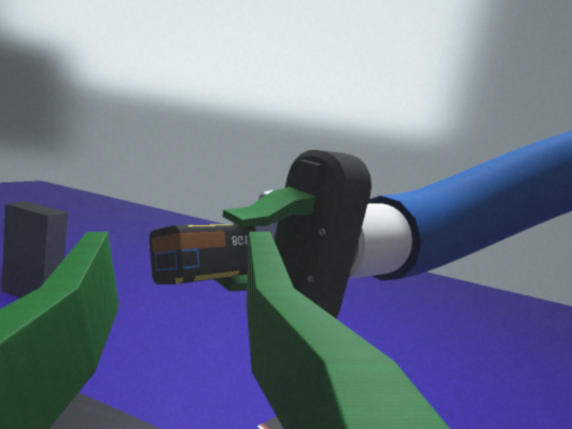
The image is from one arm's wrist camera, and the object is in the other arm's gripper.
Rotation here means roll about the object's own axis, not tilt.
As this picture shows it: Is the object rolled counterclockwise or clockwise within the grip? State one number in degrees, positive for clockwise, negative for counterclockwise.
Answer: -25

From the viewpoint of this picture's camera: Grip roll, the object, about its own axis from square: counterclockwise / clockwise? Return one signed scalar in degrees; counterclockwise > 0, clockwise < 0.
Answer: 25
